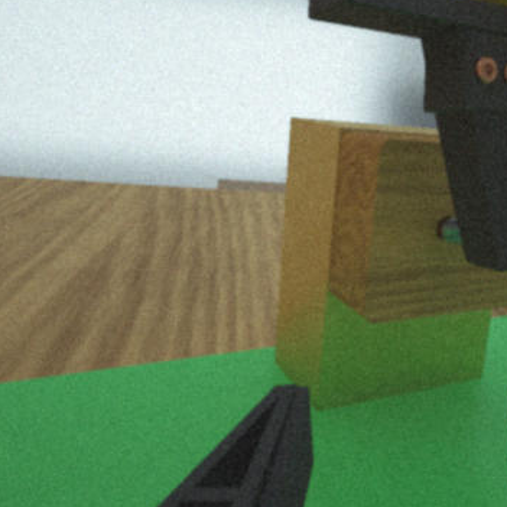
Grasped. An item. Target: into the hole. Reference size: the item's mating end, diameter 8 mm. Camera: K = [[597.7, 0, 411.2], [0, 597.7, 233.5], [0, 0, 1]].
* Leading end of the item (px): (451, 230)
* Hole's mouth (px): (446, 228)
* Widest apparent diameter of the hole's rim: 25 px
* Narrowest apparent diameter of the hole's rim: 20 px
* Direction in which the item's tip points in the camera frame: [-0.57, -0.11, 0.82]
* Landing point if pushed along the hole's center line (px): (446, 228)
